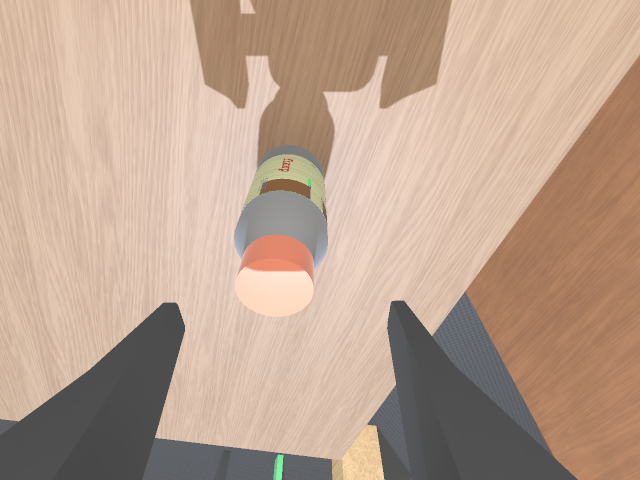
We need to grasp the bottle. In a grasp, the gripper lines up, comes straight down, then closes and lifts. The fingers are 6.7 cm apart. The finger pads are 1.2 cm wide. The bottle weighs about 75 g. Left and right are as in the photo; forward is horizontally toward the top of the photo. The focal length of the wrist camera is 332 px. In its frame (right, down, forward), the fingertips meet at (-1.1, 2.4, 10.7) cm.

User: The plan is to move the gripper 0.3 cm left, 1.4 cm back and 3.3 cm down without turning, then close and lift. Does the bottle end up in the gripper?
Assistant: Yes.
